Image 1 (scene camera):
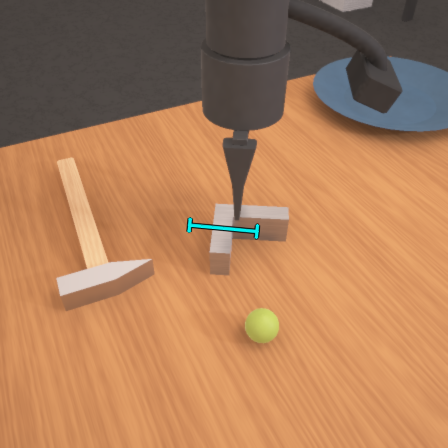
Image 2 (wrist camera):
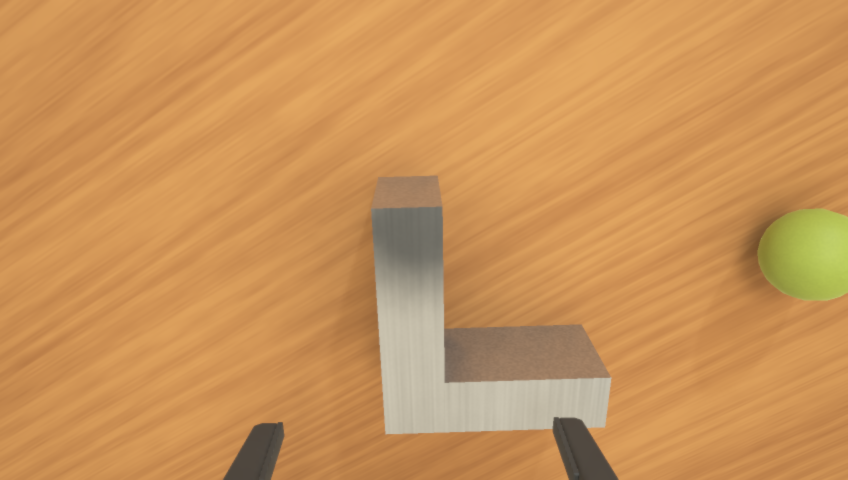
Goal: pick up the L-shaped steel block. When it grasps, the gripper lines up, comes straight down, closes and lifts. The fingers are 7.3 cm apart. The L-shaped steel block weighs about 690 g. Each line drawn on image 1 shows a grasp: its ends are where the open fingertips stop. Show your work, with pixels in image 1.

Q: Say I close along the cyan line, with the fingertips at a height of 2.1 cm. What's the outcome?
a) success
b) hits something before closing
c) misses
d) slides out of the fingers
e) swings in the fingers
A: Open fingertips: [189, 225] and [256, 231]
Way in: clear.
The fingers overlap it by 1.2 cm from their tips.
Width at the pads: 1.9 cm
Once gripped, the pads press on it head-on.
Weight: about 690 g
Center of mass: [239, 231], 1.8 cm horizontally from the middle of where it's gripped
The pads can hold that.
Answer: a
